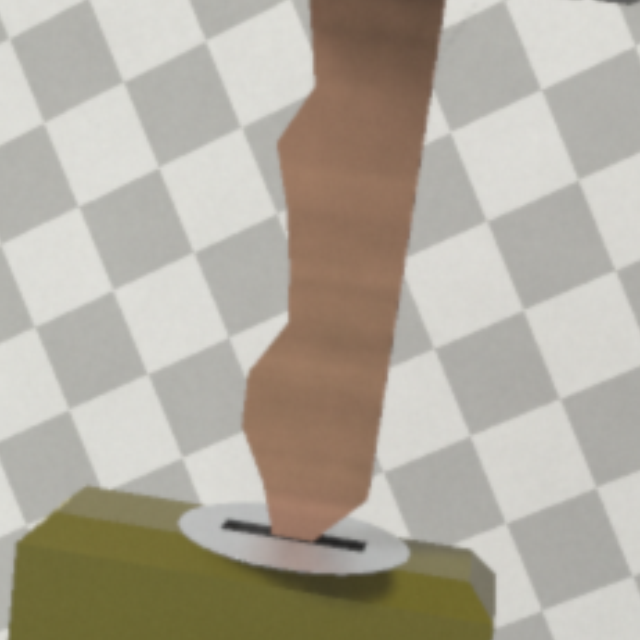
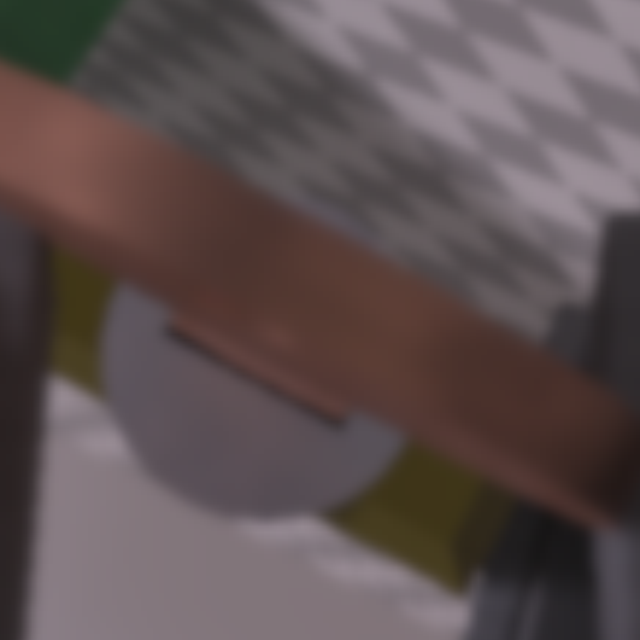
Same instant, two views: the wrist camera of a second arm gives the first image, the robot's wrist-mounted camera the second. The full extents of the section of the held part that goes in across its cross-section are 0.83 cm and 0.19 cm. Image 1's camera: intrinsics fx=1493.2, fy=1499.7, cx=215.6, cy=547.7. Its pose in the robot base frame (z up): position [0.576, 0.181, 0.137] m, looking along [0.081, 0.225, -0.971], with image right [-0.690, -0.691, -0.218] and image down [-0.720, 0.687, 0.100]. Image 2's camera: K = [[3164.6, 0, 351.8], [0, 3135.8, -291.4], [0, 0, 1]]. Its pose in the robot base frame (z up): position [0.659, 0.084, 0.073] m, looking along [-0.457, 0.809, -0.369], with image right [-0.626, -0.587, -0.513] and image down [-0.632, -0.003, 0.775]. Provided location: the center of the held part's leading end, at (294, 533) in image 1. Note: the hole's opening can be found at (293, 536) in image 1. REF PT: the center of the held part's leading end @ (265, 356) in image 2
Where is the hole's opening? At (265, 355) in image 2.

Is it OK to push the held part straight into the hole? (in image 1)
Yes. It's lined up and straight, so push it straight in.
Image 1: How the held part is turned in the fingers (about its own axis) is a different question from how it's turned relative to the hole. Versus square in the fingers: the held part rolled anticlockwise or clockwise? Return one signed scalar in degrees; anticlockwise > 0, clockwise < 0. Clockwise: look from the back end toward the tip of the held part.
-27
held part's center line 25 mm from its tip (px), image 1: (354, 110)
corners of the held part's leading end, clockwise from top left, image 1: (276, 526), (316, 533), (312, 541), (272, 534)
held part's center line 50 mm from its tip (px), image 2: (271, 277)
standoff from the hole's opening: 0 mm
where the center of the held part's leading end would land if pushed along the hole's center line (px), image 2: (265, 356)
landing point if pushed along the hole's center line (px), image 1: (294, 536)
